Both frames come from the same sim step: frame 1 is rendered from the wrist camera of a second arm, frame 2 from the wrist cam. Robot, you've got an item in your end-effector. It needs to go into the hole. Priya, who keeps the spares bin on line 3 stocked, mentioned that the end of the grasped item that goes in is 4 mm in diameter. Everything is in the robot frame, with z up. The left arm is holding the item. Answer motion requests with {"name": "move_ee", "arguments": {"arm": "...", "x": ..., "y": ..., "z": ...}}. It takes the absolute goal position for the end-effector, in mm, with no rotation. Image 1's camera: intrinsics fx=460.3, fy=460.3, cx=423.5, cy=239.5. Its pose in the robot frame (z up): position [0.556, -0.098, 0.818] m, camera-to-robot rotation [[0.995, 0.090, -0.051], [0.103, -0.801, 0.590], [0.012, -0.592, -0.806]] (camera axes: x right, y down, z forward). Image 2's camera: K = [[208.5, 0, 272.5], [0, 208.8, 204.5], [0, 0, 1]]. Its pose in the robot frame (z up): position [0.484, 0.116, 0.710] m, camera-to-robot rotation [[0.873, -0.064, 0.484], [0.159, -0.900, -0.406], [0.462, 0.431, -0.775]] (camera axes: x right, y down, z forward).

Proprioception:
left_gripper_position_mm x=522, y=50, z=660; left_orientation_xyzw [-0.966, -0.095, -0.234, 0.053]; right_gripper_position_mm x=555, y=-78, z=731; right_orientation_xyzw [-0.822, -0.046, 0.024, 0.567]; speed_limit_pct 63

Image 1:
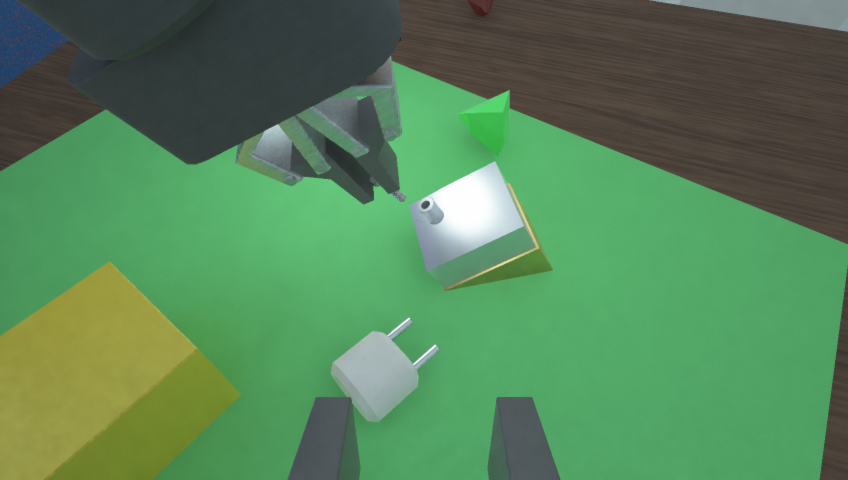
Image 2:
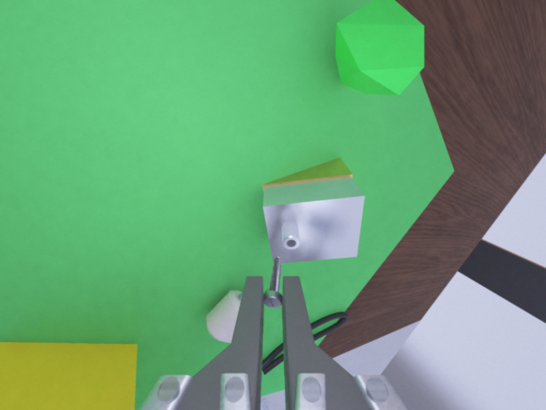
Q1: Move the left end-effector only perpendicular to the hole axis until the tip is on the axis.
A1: {"name": "move_ee", "arguments": {"arm": "left", "x": 528, "y": 51, "z": 663}}

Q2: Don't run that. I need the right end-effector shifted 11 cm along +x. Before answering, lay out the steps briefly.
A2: Now at x=555, y=-78, z=731
Move by x=110, y=0, z=0
x: 555 + 110 = 665
y: -78 + 0 = -78
z: 731 + 0 = 731
So: {"name": "move_ee", "arguments": {"arm": "right", "x": 665, "y": -78, "z": 731}}
